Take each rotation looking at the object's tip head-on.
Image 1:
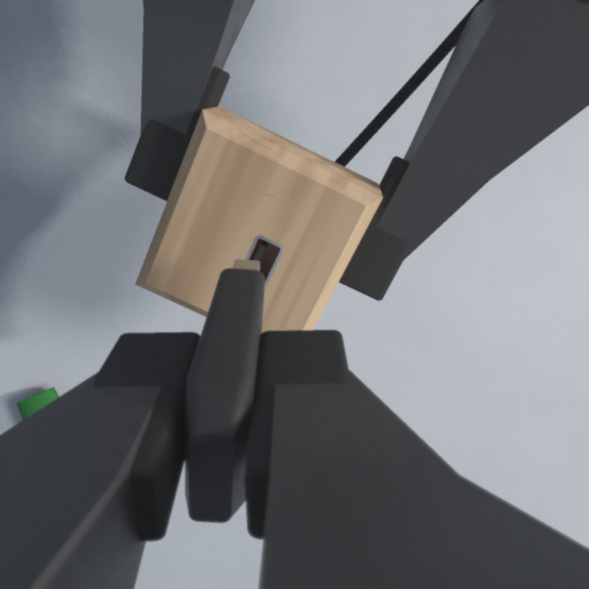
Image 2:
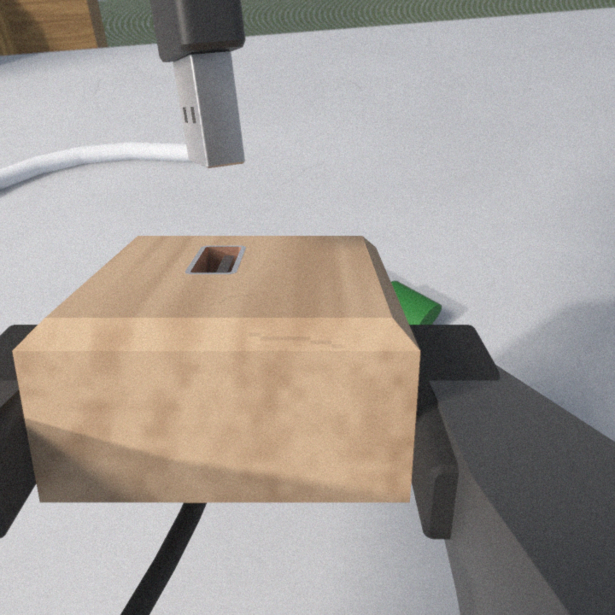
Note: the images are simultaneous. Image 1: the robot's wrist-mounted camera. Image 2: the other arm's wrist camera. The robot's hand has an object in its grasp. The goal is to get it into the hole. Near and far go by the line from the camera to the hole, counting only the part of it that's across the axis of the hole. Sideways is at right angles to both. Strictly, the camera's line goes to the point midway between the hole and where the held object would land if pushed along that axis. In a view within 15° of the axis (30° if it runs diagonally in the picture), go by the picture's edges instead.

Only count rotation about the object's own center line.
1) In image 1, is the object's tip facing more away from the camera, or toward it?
away
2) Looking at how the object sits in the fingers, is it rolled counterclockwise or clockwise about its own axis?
counterclockwise
